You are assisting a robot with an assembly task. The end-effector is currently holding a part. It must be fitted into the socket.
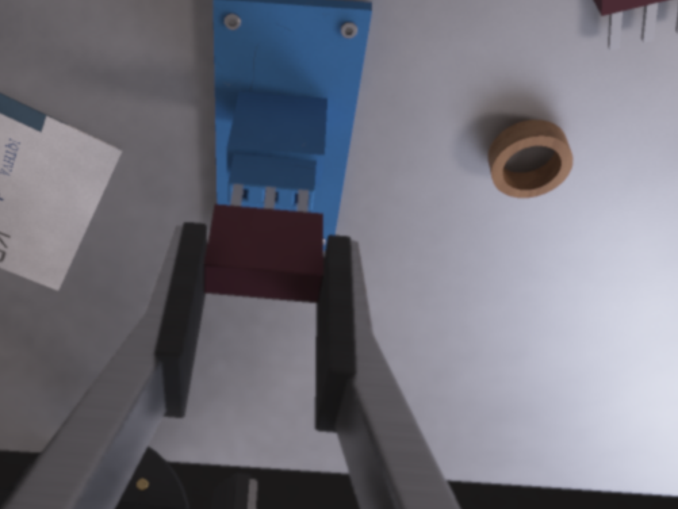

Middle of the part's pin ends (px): (270, 191)
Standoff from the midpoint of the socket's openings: 8 mm
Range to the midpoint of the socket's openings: 17.4 cm
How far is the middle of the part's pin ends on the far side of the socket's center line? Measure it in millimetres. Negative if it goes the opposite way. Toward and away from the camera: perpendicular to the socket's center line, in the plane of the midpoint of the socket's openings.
-9
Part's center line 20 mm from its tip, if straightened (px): (262, 247)
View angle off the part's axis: 38 deg
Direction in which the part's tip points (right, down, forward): [0.08, -0.73, 0.68]
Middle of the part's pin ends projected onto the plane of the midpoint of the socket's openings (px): (273, 170)
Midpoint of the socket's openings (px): (270, 197)
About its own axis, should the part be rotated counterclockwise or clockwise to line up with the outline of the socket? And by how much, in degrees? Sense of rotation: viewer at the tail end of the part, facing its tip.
1 deg counterclockwise
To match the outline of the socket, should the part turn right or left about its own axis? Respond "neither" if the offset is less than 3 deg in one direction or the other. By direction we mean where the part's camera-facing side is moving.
neither
